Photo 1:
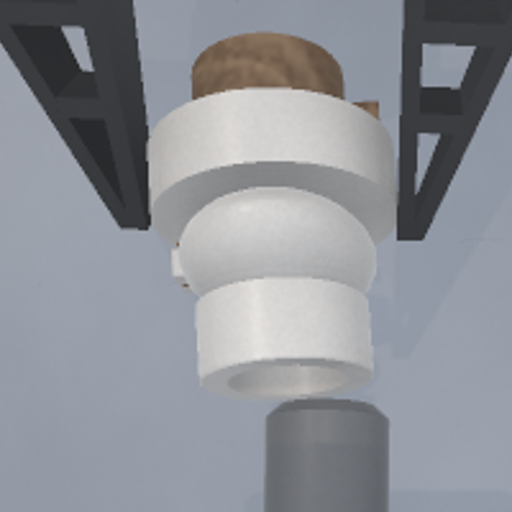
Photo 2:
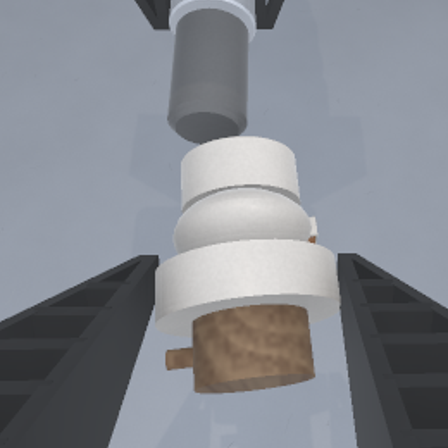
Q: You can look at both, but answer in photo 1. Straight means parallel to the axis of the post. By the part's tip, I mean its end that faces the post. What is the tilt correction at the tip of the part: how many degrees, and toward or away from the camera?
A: 2.8° away from the camera
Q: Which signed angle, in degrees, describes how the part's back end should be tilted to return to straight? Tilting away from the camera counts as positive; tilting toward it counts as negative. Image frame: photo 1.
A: -2.8°
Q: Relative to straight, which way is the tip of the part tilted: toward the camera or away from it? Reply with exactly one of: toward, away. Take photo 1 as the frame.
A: toward
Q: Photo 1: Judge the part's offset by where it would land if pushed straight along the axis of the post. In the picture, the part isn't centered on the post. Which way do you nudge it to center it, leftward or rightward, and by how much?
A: Rightward, 6 mm
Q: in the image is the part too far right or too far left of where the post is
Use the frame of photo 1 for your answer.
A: too far left
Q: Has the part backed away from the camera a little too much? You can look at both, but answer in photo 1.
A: Yes
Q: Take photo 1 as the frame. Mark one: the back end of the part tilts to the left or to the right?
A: left
